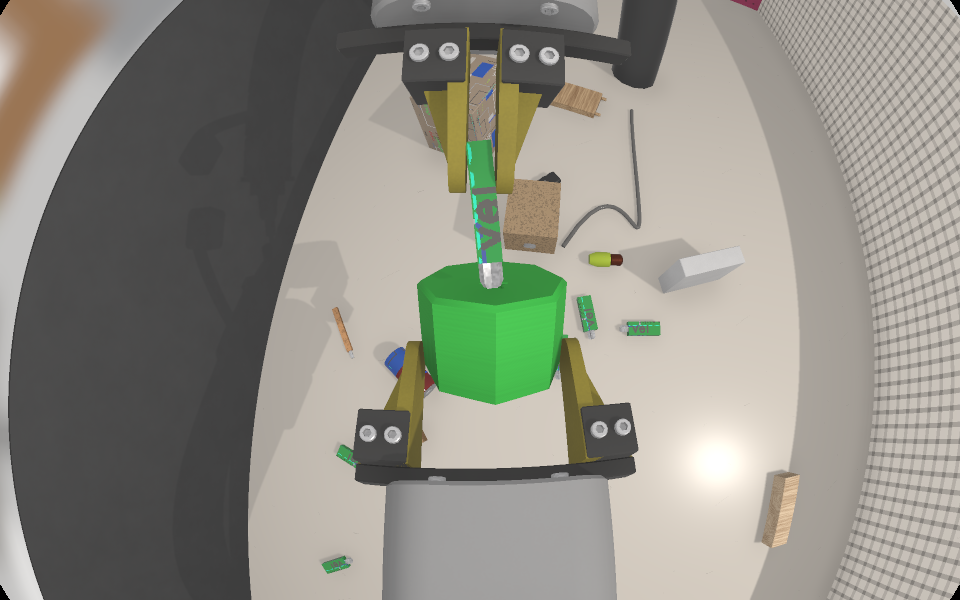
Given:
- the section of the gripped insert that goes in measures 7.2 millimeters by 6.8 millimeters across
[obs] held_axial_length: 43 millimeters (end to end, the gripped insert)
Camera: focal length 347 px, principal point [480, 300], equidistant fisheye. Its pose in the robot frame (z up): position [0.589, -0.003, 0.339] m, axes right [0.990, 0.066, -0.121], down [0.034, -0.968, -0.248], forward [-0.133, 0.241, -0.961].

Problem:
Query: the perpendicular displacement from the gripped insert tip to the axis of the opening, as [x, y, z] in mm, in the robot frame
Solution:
[-0.5, 5.9, -8.3]

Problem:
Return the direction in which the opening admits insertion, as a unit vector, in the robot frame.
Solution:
[0.00, -0.81, -0.58]

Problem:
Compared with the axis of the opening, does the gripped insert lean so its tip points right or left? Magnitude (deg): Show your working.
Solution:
Tip at [492, 287]
30 mm back along its center line: [482, 187]
If it were straight, that would be at [491, 187]
The difference has a component of 9.1 px left
At about 3.47 px/mm, that's 9.1 / 3.47 = 2.6 mm
Its tail end leans asin(2.6 / 30) = 5° that way, so its tip points right
So: 5° right

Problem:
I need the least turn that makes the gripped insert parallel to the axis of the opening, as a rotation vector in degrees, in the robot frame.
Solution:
[7, 3, -5]

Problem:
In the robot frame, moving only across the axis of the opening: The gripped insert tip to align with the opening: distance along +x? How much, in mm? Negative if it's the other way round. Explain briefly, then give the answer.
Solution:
Move right ≈ 0.6 mm, along [0.99, 0.06, -0.08]
Move farther from the camera ≈ 10.2 mm, along [-0.10, 0.58, -0.81]
x: 0.6 × 0.99 + 10.2 × -0.1 = -0.4 mm
So: -0.4

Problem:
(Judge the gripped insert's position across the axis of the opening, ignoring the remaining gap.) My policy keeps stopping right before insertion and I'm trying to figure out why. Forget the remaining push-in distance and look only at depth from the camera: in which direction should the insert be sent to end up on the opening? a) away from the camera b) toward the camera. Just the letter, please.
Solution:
a

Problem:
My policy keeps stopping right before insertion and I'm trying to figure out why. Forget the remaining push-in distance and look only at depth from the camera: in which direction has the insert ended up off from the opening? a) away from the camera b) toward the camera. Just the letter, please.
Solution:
b

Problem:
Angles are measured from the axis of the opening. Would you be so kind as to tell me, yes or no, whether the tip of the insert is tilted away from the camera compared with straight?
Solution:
No

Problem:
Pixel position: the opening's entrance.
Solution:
[494, 284]

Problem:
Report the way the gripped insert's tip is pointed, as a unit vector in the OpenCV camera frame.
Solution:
[0.10, 0.97, 0.23]

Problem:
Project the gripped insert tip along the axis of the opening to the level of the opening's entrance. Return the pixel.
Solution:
[492, 295]

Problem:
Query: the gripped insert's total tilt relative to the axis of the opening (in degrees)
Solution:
9
